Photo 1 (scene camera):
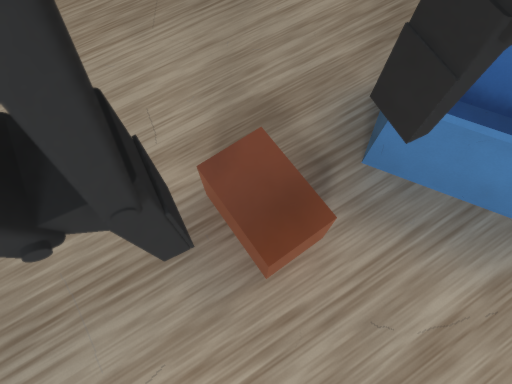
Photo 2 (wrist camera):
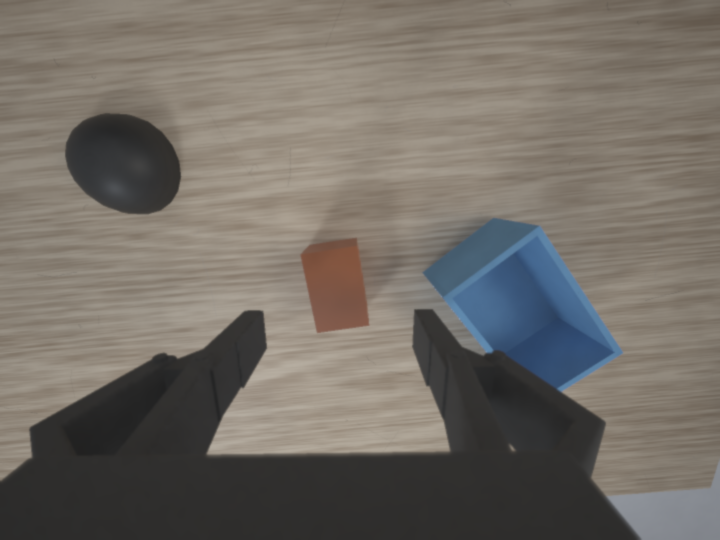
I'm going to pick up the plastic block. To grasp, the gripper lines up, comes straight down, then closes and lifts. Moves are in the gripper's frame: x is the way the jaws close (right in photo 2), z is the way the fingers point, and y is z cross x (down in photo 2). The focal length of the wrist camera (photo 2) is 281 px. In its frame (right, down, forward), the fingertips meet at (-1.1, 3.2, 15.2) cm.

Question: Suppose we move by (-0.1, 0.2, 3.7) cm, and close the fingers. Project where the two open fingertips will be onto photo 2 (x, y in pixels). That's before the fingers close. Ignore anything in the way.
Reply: (281, 307) and (401, 306)

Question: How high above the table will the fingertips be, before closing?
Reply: 3.6 cm

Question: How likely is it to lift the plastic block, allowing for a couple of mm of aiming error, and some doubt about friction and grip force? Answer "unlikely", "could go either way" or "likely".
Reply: could go either way

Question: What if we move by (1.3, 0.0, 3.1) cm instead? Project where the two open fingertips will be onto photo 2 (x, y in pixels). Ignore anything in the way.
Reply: (300, 307) and (423, 306)

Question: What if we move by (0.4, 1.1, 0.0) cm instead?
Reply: (275, 348) and (419, 346)

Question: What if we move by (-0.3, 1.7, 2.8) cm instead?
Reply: (277, 333) and (399, 332)
